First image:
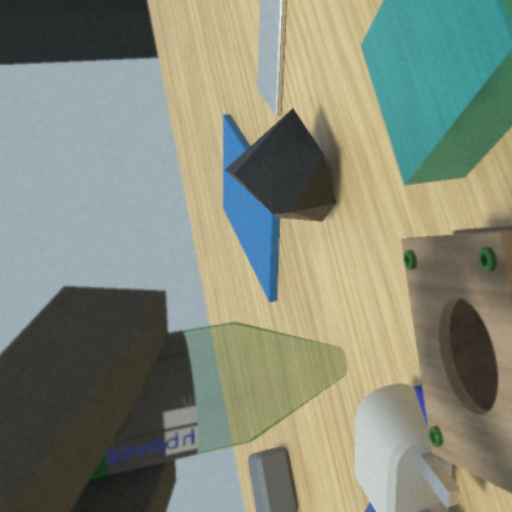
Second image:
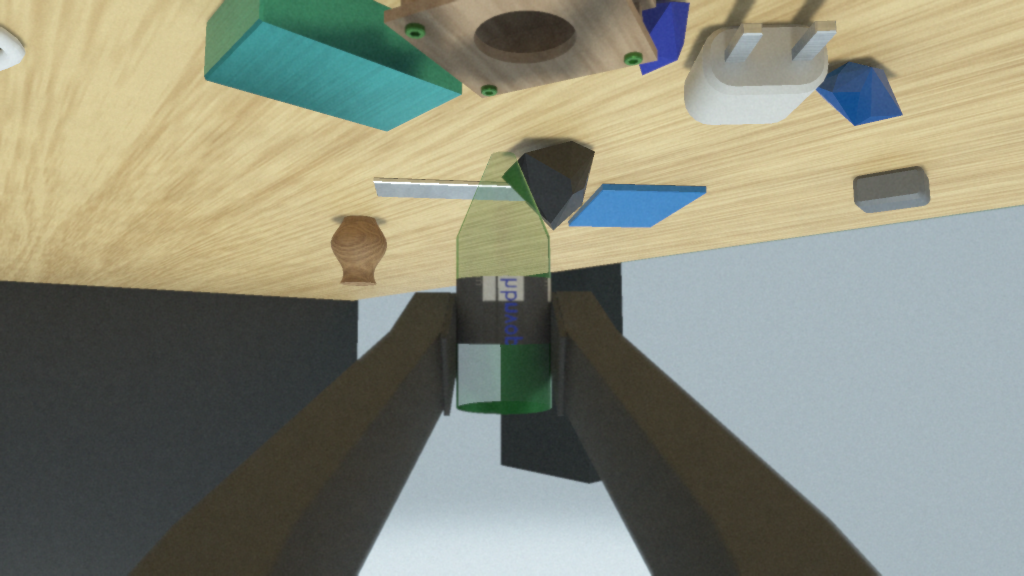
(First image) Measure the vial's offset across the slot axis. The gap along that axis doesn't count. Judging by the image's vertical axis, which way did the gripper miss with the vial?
Up
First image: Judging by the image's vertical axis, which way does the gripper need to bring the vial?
Down
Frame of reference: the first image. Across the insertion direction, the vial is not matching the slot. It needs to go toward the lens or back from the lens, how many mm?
Back from the lens, 3.4 mm.
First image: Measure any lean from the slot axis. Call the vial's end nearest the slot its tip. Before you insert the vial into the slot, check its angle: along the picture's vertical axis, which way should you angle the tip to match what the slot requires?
Up
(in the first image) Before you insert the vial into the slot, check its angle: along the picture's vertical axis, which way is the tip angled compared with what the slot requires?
Down
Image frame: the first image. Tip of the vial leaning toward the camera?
Yes
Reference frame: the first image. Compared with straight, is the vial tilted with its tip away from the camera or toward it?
It's tilted with its tip toward the camera.
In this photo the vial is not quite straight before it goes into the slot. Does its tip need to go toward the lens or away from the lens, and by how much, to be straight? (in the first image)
Away from the lens, 2.2°
